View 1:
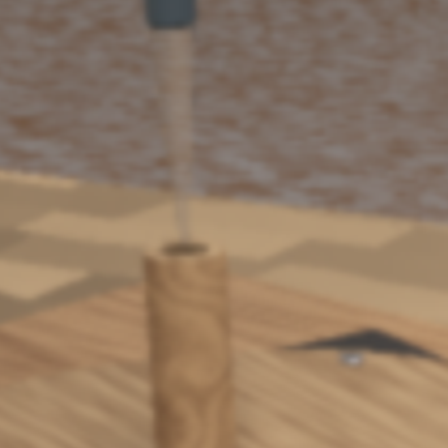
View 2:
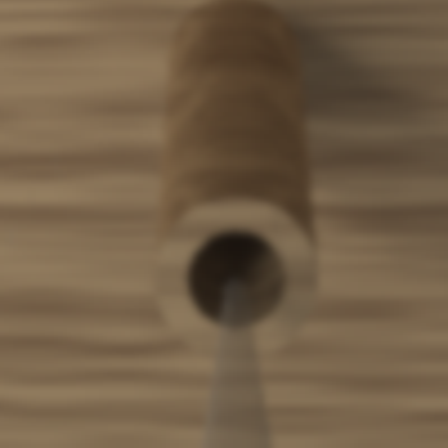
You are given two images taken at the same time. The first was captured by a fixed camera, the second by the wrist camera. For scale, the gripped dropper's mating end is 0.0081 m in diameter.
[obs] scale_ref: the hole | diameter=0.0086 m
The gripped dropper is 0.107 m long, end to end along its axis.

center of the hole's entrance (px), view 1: [184, 249]
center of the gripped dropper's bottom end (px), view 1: [184, 241]
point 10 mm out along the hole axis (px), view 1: [181, 191]
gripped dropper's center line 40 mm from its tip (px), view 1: [170, 4]
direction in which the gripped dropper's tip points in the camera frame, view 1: [0.03, 0.94, 0.33]
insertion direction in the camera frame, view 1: [0.03, 0.94, 0.33]
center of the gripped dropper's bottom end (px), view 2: [236, 288]
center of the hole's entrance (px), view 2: [236, 279]
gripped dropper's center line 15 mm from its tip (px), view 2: [237, 400]
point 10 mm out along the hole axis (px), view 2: [237, 350]
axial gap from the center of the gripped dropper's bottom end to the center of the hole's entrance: 1.4 mm
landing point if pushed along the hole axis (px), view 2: [236, 279]
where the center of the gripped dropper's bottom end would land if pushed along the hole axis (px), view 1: [184, 249]
